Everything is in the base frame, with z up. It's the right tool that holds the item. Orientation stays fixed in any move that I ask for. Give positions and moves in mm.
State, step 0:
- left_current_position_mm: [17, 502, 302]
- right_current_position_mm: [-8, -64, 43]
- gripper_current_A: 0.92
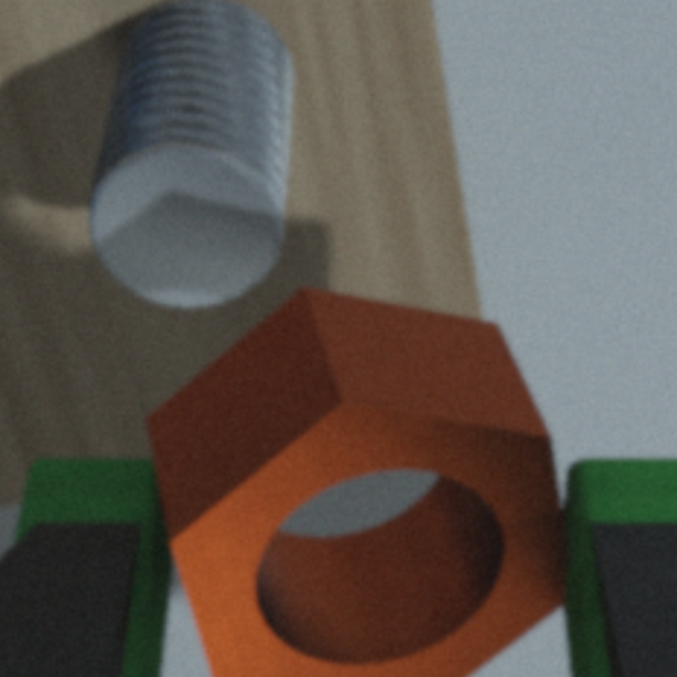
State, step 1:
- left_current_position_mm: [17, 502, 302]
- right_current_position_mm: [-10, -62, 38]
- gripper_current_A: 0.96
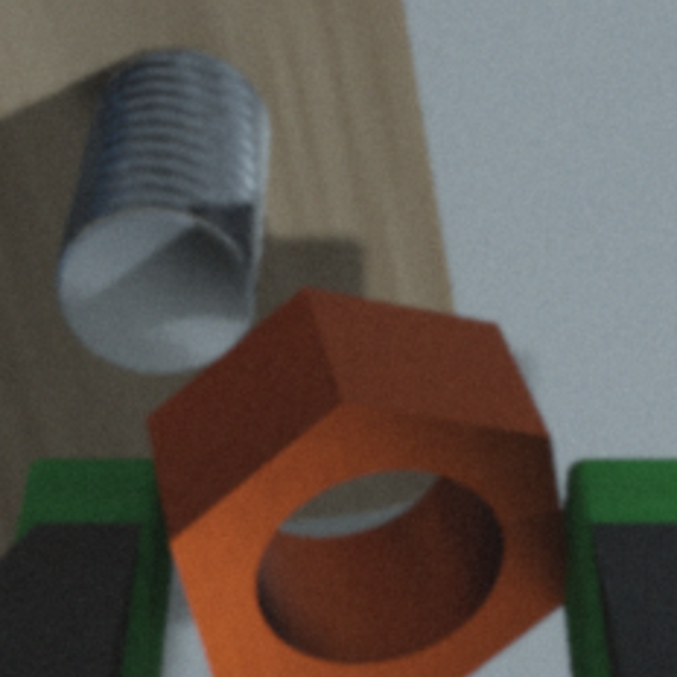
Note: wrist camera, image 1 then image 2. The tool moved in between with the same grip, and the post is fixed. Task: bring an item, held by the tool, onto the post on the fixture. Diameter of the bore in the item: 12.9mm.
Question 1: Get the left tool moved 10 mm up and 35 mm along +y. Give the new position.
[17, 537, 312]

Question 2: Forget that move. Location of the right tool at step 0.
[-8, -64, 43]

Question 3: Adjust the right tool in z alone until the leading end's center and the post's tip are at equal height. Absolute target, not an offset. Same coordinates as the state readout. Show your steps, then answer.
Now at [-10, -62, 38]
Move by [0, 0, -11]
x: -10 + 0 = -10
y: -62 + 0 = -62
z: 38 - 11 = 27
Answer: [-10, -62, 27]
